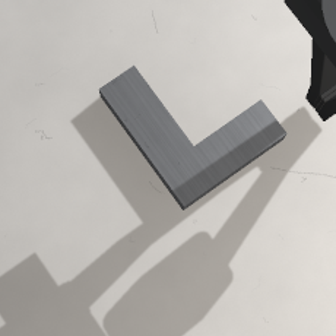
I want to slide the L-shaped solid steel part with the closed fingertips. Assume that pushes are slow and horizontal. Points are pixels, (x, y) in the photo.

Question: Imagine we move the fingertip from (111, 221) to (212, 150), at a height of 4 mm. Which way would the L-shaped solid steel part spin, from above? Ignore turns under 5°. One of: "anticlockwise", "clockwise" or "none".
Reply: anticlockwise
